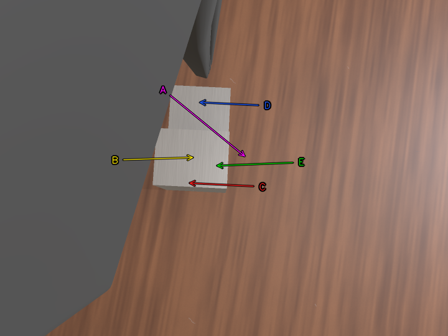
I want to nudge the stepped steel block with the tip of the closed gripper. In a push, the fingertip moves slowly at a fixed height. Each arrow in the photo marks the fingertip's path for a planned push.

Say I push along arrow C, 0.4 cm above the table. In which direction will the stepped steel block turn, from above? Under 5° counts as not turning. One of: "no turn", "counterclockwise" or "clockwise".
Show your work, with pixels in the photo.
The push goes from (253, 186) to (189, 183).
In the photo, it goes mostly left.
The center of mass is at (195, 153). Projected to the push's height, it's at (197, 157).
The push's line passes below the center of mass.
Pushing left, below the center of mass, turns it clockwise.
Answer: clockwise
